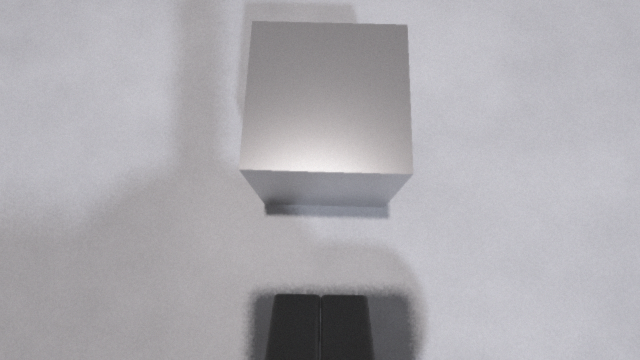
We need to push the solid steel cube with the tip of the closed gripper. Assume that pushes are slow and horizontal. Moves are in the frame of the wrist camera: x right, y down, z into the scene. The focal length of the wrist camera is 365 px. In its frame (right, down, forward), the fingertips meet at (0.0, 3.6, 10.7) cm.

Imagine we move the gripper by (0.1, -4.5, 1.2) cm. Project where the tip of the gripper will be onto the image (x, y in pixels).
(324, 154)

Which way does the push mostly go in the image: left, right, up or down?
up

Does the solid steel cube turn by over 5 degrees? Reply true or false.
false

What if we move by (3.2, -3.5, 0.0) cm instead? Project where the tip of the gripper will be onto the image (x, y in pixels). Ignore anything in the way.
(429, 184)

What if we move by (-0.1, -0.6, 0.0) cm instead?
(316, 282)

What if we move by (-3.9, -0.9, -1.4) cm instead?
(168, 287)

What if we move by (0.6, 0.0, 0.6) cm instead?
(339, 296)
